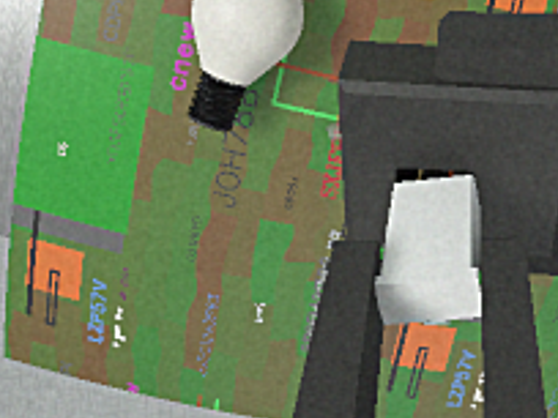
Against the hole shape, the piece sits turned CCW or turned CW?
CCW

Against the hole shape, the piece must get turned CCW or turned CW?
CW

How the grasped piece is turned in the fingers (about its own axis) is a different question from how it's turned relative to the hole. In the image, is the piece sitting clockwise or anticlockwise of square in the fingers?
anticlockwise

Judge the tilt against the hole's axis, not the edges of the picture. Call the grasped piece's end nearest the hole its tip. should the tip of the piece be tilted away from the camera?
no

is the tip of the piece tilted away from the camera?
yes

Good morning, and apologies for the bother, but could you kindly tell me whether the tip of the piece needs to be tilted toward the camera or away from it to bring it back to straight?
Toward

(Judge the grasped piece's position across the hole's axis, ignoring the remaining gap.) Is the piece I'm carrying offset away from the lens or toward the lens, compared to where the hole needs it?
It's offset toward the lens.
